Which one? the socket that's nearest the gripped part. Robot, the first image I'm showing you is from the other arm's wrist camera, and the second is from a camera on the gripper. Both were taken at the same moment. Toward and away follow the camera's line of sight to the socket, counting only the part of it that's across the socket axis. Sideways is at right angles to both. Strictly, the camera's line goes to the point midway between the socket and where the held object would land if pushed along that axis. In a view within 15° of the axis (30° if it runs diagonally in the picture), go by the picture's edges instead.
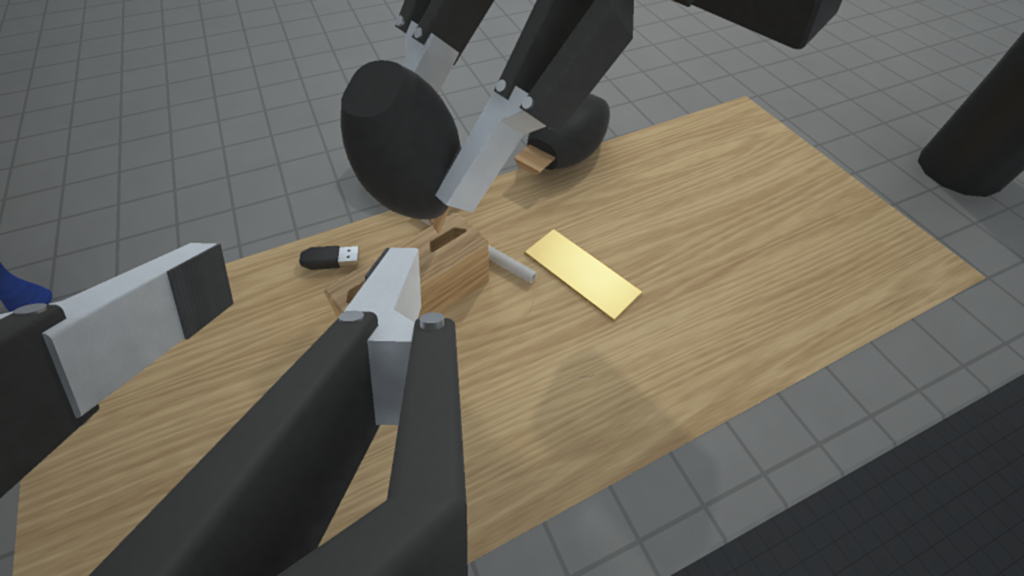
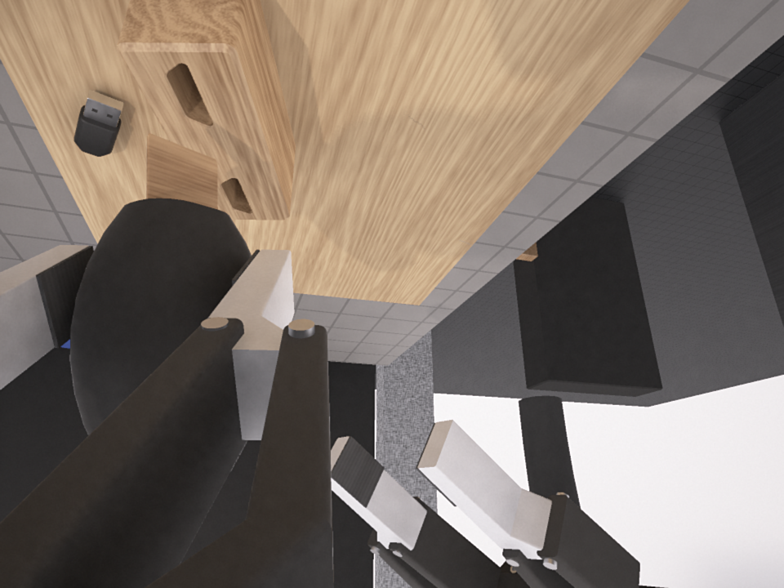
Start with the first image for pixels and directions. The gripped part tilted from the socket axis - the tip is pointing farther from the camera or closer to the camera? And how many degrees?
Farther, 11°

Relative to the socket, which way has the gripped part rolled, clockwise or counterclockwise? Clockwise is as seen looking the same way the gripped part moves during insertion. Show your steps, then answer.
Across its tip, its midline runs from (435, 231) to (449, 198)
Matched to the socket, that would run from (427, 227) to (457, 202)
So it's rolled about 30° counterclockwise
Final answer: Counterclockwise

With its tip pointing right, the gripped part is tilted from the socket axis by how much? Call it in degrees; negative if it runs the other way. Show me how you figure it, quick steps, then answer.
Tip at (442, 214)
50 mm back along its center line: (410, 156)
If it were straight, that would be at (432, 137)
The difference has a component of 23.8 px left
At about 2.25 px/mm, that's 23.8 / 2.25 = 10.6 mm
Its rear end leans asin(10.6 / 50) = 12° that way, so its tip points right
Final answer: 12
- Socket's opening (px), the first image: (445, 237)
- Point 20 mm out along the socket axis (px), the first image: (442, 213)
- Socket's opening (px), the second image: (188, 98)
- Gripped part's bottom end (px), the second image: (178, 149)
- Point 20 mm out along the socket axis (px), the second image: (178, 153)
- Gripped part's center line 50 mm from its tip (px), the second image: (178, 325)
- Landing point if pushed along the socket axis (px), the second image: (188, 98)
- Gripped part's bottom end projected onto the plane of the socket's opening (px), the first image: (445, 237)

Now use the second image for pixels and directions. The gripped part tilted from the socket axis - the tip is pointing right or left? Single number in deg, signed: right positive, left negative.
-9

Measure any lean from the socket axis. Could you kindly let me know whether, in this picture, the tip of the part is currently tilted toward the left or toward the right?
The tip is tilted toward the left.
